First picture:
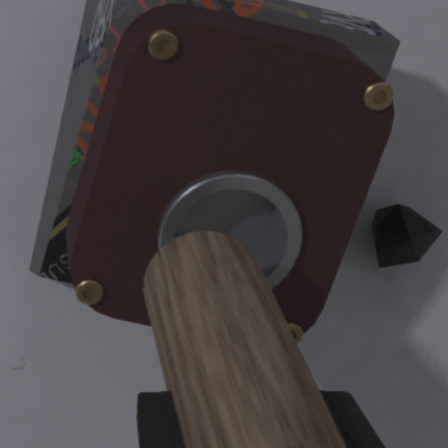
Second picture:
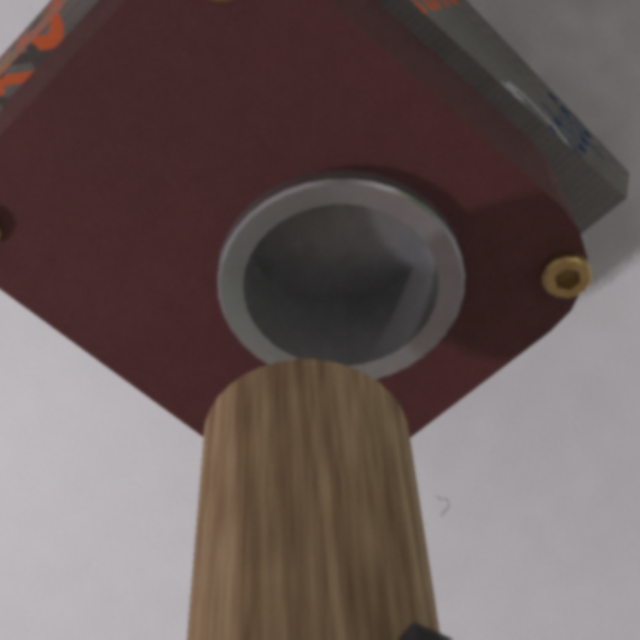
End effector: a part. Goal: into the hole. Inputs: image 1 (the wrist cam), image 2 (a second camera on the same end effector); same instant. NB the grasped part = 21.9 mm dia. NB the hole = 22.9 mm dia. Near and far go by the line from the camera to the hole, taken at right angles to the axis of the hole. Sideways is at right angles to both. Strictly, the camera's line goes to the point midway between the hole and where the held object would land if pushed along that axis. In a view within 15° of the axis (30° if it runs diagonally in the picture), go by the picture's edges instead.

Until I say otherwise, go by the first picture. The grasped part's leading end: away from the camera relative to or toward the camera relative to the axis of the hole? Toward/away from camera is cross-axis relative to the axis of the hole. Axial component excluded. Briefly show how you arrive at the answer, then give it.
The first picture: leading end at (202, 284), hole at (230, 241)
The second picture: leading end at (305, 441), hole at (340, 288)
Let g be the gap along the axis, d the offset away from the first picture's camera, and s the offset to the right in the first picture
s ≈ -8.2 mm
In the first picture it looks 5.2 mm out along the axis: 0.49 g + 0.87 d + 0.03 s = 5.2
In the second picture it looks -5.1 mm across the axis (right is positive): 0.98 d + 0.21 s = -5.1
Solving: g = 17.2 mm, d = -3.4 mm
Answer: Toward

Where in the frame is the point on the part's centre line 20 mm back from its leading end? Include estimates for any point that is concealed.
(223, 345)

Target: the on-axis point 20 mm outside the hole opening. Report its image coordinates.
(253, 292)

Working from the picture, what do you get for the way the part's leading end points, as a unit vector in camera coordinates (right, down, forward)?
[-0.01, -0.31, 0.95]

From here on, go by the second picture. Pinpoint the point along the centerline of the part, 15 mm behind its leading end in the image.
(309, 553)

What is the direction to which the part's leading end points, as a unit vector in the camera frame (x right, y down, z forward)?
[0.05, -0.42, 0.90]

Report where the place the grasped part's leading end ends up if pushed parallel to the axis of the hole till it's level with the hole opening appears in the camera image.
(302, 340)

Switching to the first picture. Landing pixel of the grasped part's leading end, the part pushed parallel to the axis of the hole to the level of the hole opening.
(187, 241)
